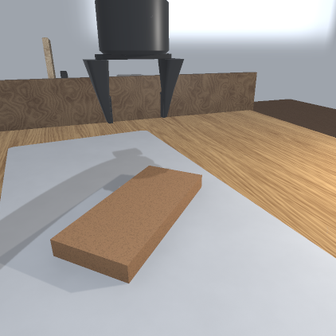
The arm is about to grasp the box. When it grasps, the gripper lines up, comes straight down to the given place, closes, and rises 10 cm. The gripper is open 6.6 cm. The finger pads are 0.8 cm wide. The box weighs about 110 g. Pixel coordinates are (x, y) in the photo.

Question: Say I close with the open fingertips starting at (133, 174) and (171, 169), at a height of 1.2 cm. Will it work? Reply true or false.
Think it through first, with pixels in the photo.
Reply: Way in: clear.
The fingers overlap it by 0.9 cm from their tips.
They meet a corner or a slope.
That's too steep for friction to hold.
Answer: false
